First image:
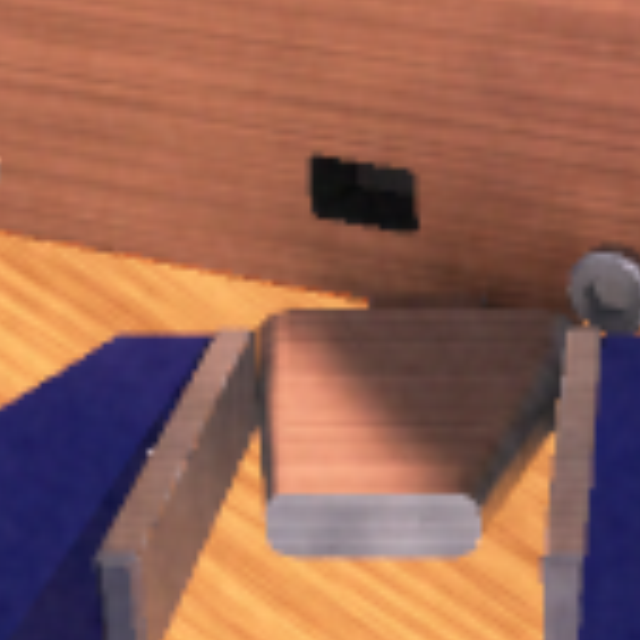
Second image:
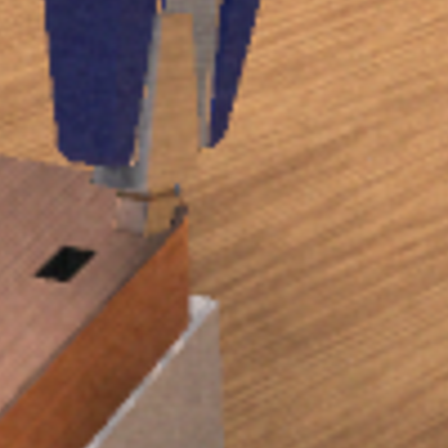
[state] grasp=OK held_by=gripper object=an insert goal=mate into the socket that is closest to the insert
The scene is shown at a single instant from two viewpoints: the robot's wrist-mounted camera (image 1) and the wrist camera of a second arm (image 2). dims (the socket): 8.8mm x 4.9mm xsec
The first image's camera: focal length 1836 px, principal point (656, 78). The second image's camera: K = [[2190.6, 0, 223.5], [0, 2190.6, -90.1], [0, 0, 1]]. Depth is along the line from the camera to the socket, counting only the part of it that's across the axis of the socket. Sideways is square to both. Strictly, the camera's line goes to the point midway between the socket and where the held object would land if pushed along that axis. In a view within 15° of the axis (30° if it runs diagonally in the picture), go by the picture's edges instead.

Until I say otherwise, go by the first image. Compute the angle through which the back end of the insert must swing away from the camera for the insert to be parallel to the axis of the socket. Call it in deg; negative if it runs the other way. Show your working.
Tip at (430, 321)
20 mm back along its center line: (393, 452)
If it were straight, that would be at (287, 446)
The difference has a component of 65.7 px closer to the camera
At about 12.15 px/mm, that's 65.7 / 12.15 = 5.4 mm
Its back end leans asin(5.4 / 20) = 16° that way, so its tip points farther from the camera
Answer: 16

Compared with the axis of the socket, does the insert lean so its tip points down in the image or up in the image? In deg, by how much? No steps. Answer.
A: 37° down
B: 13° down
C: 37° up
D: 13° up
D
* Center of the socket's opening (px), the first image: (362, 194)
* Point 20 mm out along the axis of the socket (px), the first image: (212, 298)
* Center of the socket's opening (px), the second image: (65, 263)
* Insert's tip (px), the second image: (142, 230)
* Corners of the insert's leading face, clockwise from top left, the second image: (114, 231), (139, 224), (169, 229), (145, 236)
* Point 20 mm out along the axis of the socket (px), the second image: (57, 124)
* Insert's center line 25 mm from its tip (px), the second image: (160, 41)
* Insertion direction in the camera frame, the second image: [0.03, 0.94, 0.34]
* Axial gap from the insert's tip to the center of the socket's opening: 2.9 mm
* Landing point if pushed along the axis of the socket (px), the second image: (143, 249)
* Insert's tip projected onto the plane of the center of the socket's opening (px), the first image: (448, 306)

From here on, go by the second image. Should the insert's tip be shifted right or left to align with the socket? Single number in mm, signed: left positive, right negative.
10.3
